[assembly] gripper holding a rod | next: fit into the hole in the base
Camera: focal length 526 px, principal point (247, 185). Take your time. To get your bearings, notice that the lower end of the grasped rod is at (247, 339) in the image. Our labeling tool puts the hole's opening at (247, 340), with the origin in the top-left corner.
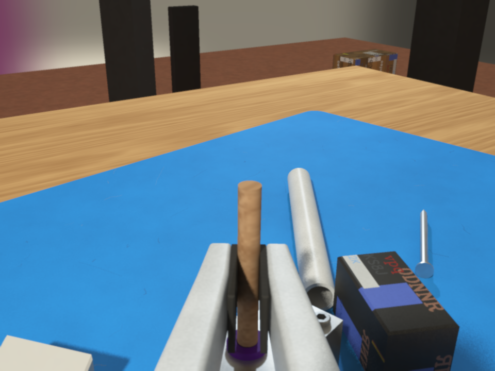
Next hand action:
It's lined up and straight, so guide it straight in.
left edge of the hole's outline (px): (236, 340)
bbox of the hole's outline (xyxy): [236, 333, 257, 347]
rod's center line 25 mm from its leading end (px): (248, 273)
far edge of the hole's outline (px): (247, 333)
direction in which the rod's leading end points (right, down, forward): [-0.01, 0.91, 0.41]
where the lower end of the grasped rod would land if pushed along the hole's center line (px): (247, 340)
